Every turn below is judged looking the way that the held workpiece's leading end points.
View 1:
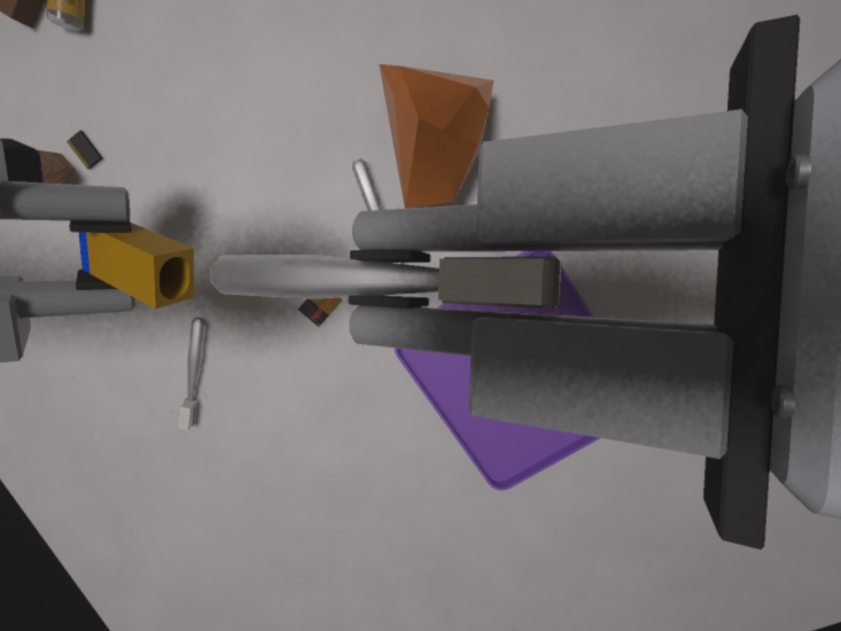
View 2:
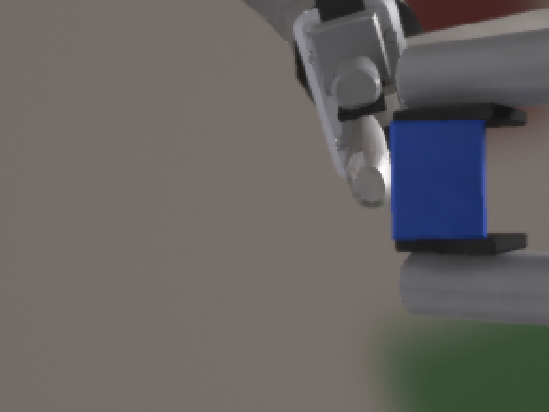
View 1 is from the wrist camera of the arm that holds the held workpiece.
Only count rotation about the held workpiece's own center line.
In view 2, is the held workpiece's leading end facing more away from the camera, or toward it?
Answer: toward

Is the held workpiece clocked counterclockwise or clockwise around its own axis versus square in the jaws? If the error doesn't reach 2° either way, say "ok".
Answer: ok
